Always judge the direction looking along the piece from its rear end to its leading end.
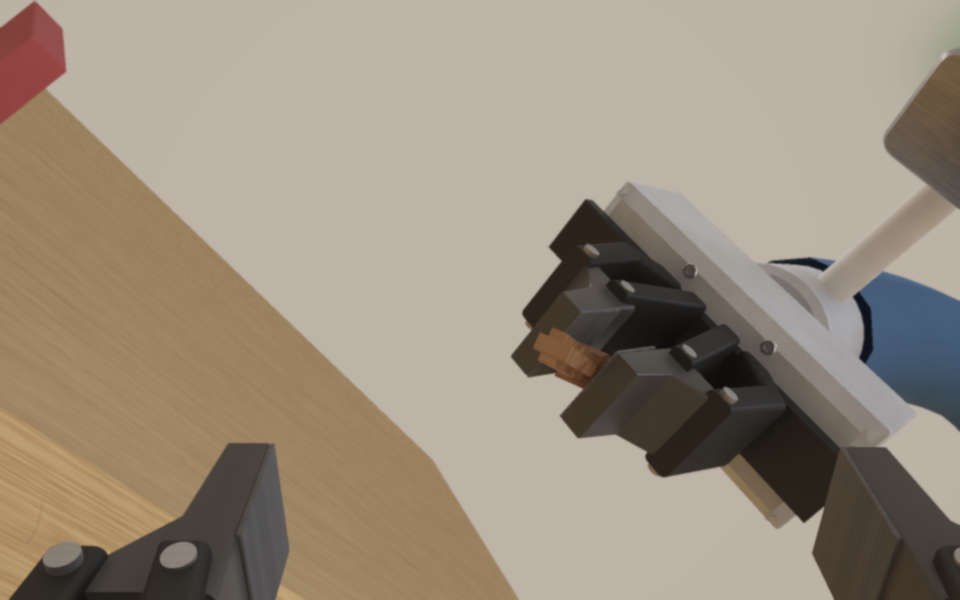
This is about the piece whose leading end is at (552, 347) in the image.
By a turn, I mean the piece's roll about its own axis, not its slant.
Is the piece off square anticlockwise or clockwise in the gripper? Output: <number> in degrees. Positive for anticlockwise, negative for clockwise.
-24.7
